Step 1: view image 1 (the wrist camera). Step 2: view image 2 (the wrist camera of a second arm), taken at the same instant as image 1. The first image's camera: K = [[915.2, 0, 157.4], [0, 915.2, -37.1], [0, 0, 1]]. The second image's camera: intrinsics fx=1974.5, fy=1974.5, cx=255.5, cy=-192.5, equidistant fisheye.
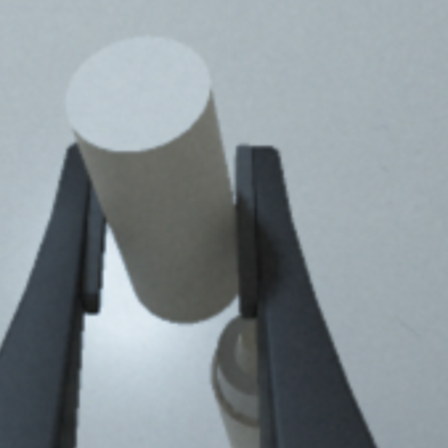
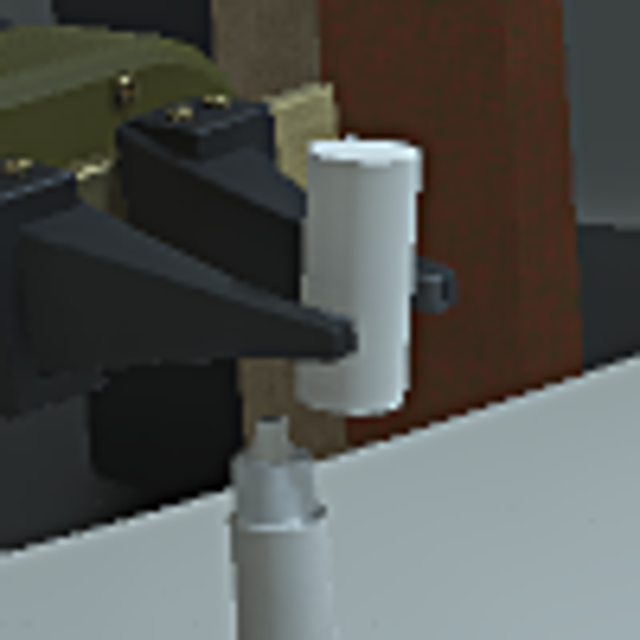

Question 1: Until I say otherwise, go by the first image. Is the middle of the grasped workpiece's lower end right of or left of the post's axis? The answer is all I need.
Left

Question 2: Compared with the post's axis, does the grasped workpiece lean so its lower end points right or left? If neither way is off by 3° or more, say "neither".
neither

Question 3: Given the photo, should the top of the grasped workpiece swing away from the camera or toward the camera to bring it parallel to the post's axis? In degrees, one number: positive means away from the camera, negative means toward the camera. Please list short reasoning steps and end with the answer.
Lower end at x=188, y=268
30 mm back along its center line: x=145, y=120
If it were straight, that would be at x=155, y=153
The difference has a component of 35.9 px away from the camera
At about 8.61 px/mm, that's 35.9 / 8.61 = 4.2 mm
Its top leans asin(4.2 / 30) = 8° that way, so its lower end points toward the camera
So: -8

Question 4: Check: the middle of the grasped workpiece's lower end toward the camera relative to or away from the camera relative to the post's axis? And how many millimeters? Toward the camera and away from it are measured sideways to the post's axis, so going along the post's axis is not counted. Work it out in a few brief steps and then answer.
The first image: lower end at x=188, y=268, post at x=255, y=338
The second image: lower end at x=350, y=397, post at x=269, y=419
Let g be the gap along the axis, d the offset away from the first image's camera, and s the offset to the right in the first image
s ≈ -6.1 mm
In the first image it looks 9.0 mm out along the axis: 0.31 g + 0.95 d + 0.08 s = 9.0
In the second image it looks 2.1 mm out along the axis: 0.96 g - 0.16 d - 0.22 s = 2.1
Solving: g = 2.3 mm, d = 9.2 mm
So: Away, 9.2 mm
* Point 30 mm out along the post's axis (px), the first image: x=238, y=235
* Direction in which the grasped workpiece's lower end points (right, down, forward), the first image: [0.17, 0.73, 0.66]
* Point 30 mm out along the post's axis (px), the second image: x=253, y=205
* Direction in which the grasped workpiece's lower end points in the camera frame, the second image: [-0.05, 1.00, 0.03]
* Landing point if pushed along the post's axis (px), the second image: x=351, y=413
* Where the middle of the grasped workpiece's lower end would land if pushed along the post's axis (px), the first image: x=190, y=276

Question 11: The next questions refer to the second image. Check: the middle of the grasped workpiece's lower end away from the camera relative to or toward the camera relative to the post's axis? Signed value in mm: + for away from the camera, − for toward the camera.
-0.2
